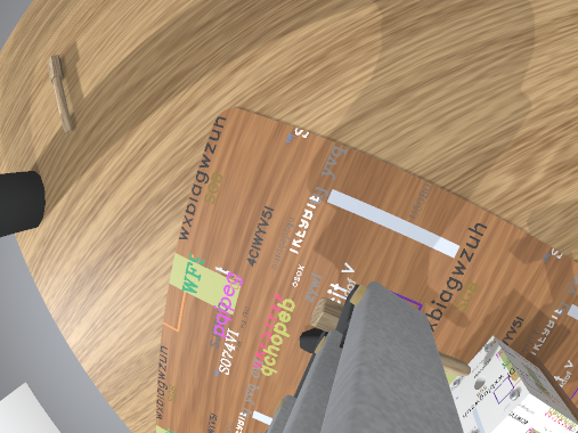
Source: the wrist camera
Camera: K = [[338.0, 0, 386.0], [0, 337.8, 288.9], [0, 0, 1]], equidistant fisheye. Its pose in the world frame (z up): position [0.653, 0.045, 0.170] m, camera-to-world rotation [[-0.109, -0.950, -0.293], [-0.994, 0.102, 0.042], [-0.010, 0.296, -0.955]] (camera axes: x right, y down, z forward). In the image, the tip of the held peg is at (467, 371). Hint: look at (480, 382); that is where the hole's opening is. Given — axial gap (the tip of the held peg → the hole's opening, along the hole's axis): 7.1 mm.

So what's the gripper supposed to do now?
Tilt the held peg's rear end 9° up in the image and 15° farther from the camera, pivoting on its tip. Shift the held peg 1.3 mm down in the image and 3.8 mm closer to the camera. Then slide it straight in.
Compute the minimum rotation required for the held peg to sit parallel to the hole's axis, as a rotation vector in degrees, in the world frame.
[-13, 11, -3]
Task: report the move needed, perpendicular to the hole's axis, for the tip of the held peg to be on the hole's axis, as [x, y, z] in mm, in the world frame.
[0.0, 0.0, 4.0]
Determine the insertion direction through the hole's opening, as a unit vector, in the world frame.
[-0.66, -0.75, 0.00]
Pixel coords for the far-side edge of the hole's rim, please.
(476, 380)
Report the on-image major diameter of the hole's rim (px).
17 px
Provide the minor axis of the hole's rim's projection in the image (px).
8 px
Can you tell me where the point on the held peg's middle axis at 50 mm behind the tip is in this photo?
(379, 336)
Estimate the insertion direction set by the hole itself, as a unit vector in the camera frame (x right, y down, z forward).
[0.82, 0.55, 0.16]
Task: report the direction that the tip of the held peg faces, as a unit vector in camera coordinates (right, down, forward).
[0.82, 0.40, 0.42]
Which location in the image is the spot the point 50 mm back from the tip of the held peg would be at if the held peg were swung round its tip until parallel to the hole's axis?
(379, 314)
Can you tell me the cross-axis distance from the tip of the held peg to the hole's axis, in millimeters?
4.0 mm
